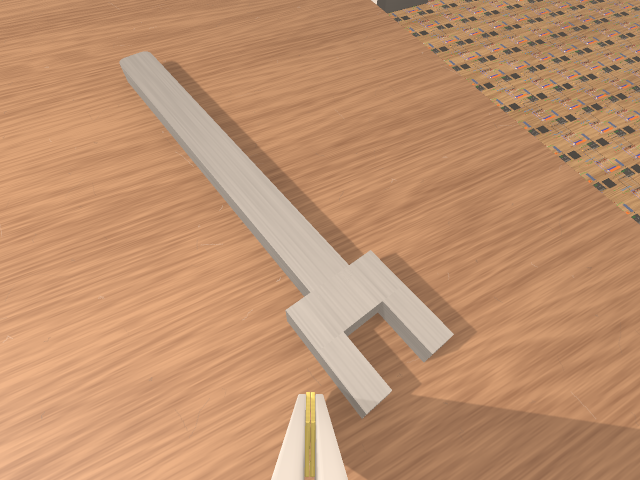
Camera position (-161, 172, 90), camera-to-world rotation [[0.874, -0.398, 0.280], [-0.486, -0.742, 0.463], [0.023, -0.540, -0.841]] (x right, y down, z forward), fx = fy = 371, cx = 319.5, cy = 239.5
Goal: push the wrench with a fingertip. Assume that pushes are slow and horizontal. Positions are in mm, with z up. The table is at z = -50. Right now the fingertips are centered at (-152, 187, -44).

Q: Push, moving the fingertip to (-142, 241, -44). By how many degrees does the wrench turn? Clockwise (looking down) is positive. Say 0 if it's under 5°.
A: 0
